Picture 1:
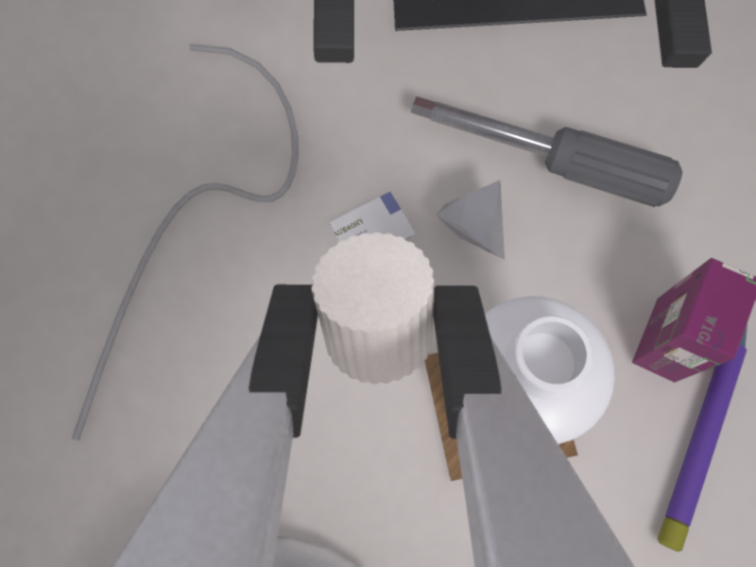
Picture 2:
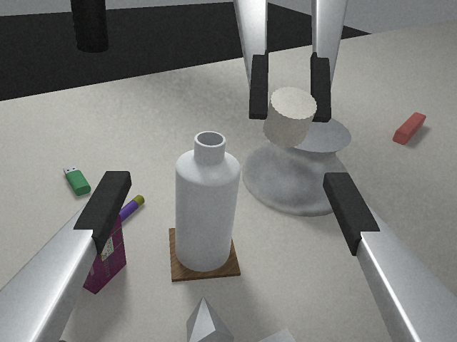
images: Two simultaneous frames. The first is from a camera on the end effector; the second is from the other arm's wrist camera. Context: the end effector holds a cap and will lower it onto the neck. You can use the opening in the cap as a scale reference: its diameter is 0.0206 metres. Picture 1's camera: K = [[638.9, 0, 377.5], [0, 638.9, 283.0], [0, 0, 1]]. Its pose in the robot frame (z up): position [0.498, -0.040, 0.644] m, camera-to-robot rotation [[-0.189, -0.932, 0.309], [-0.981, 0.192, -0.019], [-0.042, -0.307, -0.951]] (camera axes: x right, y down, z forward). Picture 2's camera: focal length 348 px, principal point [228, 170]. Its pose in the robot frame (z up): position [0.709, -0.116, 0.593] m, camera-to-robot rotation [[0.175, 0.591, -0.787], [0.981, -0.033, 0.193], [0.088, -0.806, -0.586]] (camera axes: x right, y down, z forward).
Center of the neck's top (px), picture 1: [554, 352]
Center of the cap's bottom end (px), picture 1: [378, 335]
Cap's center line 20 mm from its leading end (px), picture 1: [373, 288]
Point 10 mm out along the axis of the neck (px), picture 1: [563, 344]
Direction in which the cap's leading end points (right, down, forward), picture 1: [0.06, 0.58, 0.81]
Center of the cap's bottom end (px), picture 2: [284, 131]
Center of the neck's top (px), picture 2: [210, 138]
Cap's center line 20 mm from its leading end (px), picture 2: [292, 107]
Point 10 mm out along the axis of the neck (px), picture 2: [211, 124]
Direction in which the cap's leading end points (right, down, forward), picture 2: [-0.10, 0.59, 0.80]
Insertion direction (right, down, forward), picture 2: [-0.09, 0.81, 0.59]
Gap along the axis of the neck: 11 mm
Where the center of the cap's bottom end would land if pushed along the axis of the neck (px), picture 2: [281, 146]
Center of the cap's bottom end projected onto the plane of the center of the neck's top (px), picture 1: [380, 345]
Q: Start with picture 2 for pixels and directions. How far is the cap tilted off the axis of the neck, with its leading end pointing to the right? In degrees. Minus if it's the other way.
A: -3
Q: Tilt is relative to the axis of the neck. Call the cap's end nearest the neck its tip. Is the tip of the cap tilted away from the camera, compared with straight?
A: Yes
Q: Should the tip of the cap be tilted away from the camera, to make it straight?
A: No
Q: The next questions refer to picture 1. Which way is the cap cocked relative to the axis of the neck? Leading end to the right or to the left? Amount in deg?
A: Right, 1 deg
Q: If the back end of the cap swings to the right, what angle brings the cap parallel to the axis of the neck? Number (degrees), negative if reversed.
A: 1
